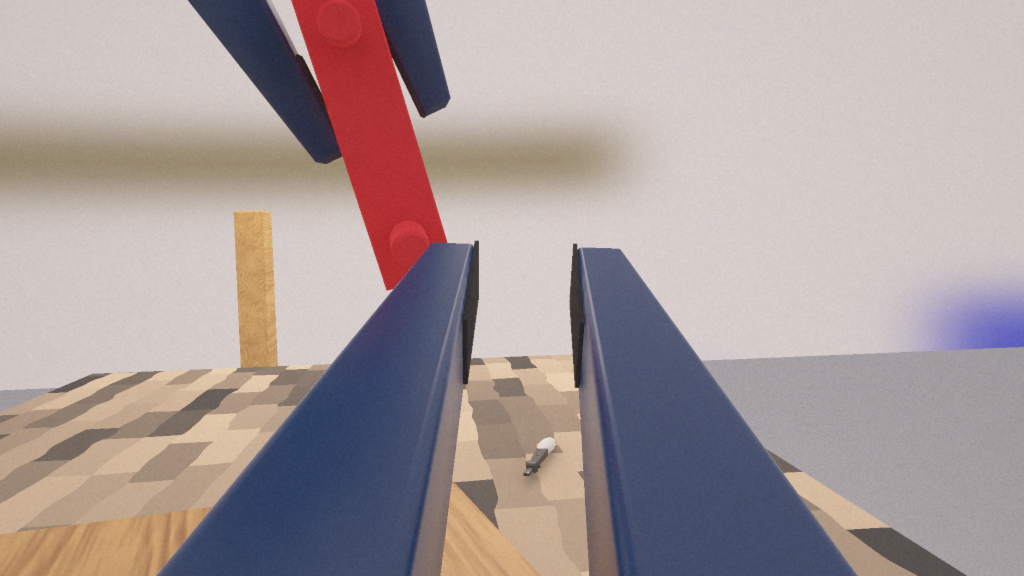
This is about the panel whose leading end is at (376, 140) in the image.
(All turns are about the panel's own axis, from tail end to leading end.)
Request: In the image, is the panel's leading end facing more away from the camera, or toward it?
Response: toward
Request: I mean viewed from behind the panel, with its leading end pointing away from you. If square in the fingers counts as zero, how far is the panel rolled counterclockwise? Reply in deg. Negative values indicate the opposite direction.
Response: 9
